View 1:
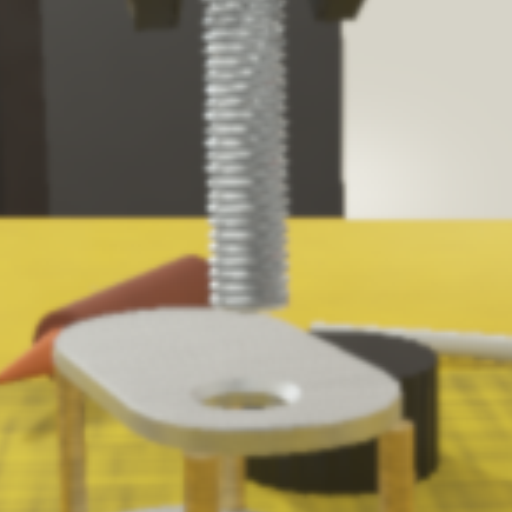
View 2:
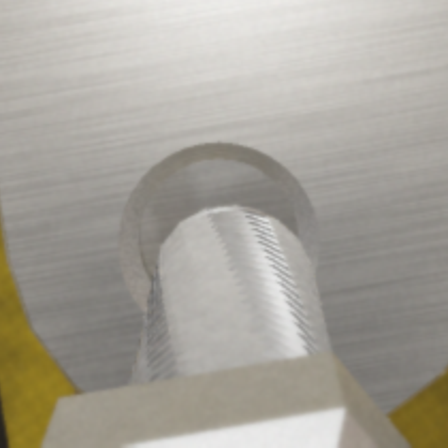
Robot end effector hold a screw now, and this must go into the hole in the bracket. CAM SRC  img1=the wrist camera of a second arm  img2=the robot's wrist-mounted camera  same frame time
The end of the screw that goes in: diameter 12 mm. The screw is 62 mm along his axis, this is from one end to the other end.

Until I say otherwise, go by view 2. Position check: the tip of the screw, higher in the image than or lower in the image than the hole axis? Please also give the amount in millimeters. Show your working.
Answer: Tip at (232, 284), hole at (218, 243)
Gap along the axis ≈ 13.4 mm
Pushed straight in, it lands at (232, 245)
Its miss has a component of 1.4 px down in the image
Scale that way ≈ 12.32 px/mm
Offset = 1.4 / 12.32 = 0.1 mm
Final answer: lower, 0.1 mm
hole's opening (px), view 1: (244, 393)
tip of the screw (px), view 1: (250, 304)
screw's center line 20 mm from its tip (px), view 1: (247, 169)
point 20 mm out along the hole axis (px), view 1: (241, 261)
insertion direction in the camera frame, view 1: [0.04, 0.99, 0.16]
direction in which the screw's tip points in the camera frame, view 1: [0.04, 0.99, 0.16]
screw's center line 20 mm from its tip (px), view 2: (233, 362)
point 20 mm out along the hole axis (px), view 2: (216, 305)
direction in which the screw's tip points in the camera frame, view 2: [0.00, 0.02, 1.00]
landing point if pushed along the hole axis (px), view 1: (252, 393)
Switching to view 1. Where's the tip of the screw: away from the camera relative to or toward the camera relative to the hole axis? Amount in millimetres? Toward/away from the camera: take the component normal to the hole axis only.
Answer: away, 0.2 mm
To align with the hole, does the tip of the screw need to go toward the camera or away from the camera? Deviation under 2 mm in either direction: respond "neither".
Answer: neither
